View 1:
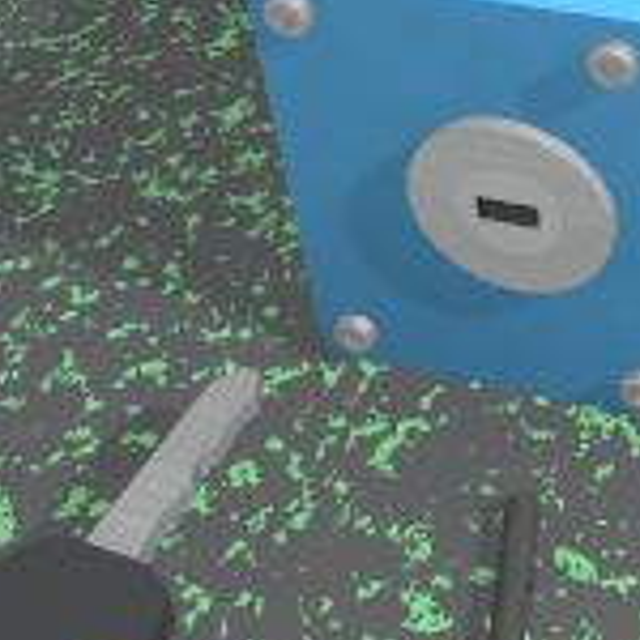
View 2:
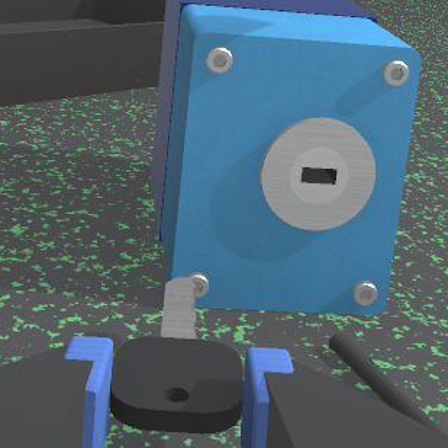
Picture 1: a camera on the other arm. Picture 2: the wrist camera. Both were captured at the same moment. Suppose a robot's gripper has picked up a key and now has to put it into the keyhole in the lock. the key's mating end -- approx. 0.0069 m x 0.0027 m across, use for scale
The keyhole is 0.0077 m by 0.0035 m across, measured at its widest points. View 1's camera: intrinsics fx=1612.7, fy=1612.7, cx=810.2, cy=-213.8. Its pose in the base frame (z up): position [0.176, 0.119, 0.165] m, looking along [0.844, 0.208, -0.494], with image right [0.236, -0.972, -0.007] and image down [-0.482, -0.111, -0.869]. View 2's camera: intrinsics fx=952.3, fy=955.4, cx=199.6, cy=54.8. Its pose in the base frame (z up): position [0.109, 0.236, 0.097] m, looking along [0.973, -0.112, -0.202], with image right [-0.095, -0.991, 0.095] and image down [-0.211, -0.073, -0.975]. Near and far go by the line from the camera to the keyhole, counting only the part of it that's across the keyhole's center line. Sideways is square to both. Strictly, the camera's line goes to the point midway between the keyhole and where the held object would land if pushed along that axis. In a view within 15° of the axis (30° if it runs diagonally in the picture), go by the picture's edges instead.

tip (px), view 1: [254, 376]
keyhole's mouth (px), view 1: [508, 212]
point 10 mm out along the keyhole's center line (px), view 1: [471, 277]
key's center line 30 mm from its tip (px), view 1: [74, 609]
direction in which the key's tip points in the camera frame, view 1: [0.33, -0.50, 0.80]
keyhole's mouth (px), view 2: [319, 175]
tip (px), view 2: [183, 283]
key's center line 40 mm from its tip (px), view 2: [176, 399]
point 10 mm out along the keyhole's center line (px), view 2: [329, 192]
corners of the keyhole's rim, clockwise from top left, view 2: [302, 167], [337, 169], [335, 184], [300, 182]
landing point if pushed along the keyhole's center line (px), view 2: [178, 256]
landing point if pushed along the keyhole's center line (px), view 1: [309, 294]
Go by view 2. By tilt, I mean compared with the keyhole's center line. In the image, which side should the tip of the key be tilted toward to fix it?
Left
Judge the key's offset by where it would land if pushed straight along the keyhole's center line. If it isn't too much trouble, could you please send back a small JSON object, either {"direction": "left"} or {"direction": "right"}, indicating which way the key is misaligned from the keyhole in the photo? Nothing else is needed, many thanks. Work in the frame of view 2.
{"direction": "left"}
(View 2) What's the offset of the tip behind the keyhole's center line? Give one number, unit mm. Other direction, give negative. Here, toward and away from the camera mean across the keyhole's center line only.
6
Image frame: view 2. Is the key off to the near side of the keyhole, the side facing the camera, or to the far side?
far
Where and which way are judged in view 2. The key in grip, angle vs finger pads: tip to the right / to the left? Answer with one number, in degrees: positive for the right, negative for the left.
0
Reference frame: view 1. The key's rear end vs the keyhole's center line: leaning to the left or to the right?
left
